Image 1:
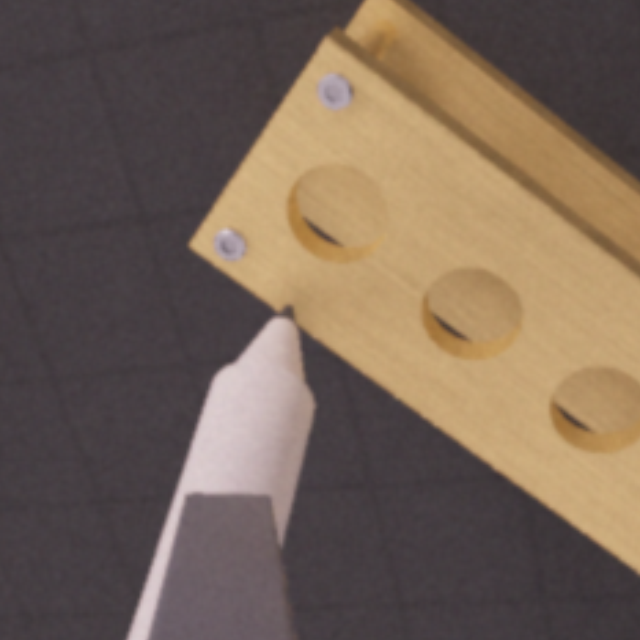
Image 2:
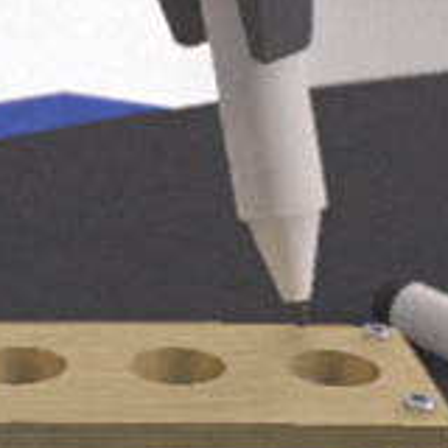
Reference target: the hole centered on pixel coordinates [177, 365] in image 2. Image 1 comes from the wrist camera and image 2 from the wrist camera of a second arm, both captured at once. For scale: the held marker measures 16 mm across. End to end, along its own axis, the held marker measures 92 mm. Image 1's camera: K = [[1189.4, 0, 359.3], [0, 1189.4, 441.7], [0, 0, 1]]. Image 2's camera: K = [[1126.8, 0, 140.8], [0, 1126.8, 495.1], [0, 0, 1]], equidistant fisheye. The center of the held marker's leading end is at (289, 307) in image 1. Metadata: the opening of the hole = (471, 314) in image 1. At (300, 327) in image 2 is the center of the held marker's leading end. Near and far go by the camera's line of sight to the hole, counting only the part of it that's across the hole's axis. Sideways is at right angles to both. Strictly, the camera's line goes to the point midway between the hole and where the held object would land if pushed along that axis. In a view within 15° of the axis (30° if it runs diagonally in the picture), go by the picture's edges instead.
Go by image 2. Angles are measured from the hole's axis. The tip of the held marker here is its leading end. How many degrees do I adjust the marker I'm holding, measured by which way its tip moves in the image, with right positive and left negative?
-12.5°
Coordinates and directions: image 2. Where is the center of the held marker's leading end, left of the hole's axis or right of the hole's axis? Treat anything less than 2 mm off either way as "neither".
right
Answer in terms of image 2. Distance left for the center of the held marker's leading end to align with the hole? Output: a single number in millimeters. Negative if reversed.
21.3
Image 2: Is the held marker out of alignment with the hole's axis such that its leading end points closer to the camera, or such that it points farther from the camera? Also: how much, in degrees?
closer, 8.5°
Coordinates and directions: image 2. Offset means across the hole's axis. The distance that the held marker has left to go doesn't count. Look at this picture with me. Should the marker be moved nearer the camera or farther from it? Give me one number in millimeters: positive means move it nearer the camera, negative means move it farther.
+21.7 mm
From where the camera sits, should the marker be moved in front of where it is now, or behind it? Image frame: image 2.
in front
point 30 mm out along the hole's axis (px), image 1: (442, 408)
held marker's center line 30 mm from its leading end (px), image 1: (251, 438)
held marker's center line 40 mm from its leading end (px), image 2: (266, 112)
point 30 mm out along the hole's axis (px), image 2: (183, 191)
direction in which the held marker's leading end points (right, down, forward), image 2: [0.18, 0.93, 0.33]
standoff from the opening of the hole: 0.4 mm
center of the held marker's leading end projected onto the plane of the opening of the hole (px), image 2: (300, 328)
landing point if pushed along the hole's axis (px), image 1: (289, 306)
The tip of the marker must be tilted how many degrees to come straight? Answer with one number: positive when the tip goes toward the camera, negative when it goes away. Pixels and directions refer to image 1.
-12.3°
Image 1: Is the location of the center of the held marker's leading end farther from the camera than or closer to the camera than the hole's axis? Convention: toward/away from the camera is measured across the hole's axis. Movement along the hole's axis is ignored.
farther
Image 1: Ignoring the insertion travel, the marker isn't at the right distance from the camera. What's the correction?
Bring it closer to the camera.
